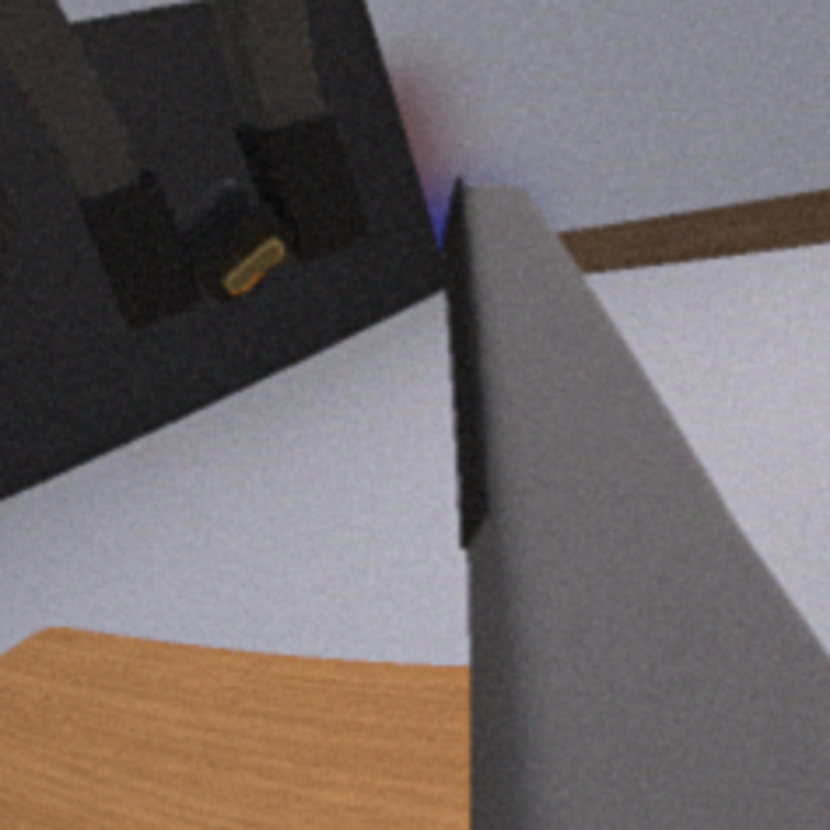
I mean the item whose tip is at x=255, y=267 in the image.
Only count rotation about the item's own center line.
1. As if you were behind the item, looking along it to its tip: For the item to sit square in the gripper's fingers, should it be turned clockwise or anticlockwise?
anticlockwise

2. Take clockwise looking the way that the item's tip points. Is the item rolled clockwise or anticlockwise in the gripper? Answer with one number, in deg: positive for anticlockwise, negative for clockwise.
-21
